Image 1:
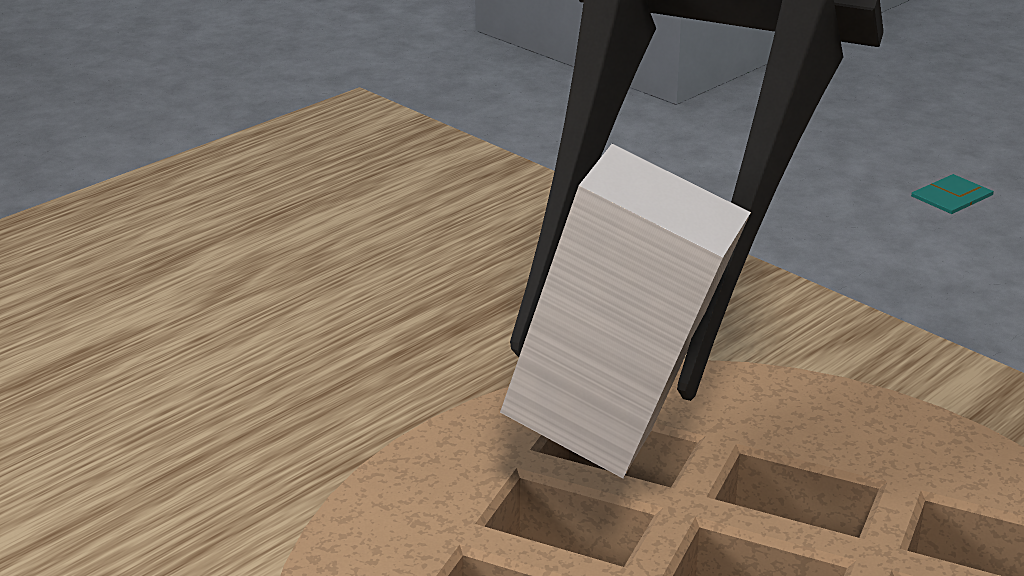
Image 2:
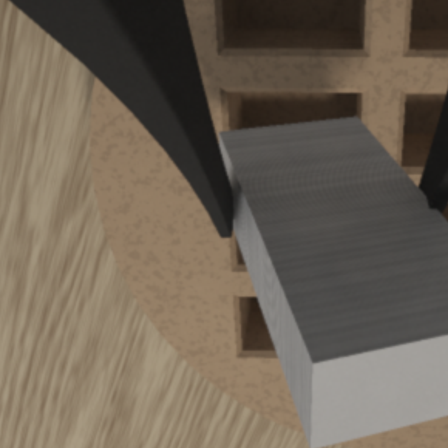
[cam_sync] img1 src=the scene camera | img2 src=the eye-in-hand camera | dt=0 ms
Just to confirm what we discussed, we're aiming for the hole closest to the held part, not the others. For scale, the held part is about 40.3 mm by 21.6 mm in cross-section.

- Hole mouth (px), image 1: [569, 515]
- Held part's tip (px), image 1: [576, 422]
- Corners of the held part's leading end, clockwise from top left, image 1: [531, 368], [650, 431], [623, 478], [499, 412]
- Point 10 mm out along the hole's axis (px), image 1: [570, 489]
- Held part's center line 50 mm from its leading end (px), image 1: [623, 304]
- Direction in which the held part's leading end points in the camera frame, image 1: [-0.23, 0.70, 0.68]
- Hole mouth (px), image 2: [294, 131]
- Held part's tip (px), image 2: [290, 158]
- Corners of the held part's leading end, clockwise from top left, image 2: [218, 131], [357, 116], [353, 181], [223, 199]
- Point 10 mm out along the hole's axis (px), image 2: [293, 142]
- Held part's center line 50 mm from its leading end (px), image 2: [347, 258]
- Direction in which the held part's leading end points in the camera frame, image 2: [-0.30, -0.51, 0.81]
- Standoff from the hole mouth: 32.4 mm
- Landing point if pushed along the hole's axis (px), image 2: [295, 122]
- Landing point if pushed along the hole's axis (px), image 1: [574, 509]
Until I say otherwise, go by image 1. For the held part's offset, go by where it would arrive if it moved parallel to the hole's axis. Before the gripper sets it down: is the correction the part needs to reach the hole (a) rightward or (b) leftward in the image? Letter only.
b
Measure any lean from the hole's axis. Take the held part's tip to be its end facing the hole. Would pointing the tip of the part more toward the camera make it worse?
No
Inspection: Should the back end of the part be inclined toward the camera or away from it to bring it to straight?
The back end should be inclined 13° away from the camera.
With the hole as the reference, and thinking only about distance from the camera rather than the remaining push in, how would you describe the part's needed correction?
Closer to the camera
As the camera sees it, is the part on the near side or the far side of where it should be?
the far side
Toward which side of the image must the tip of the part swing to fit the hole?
Right
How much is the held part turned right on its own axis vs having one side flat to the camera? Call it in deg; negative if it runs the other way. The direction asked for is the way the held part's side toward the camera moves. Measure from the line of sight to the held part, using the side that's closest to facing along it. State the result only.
-8
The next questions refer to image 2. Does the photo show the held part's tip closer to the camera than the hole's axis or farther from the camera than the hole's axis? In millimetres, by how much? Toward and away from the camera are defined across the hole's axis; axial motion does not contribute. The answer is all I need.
Closer, 3.4 mm
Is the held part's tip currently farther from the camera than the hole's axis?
No
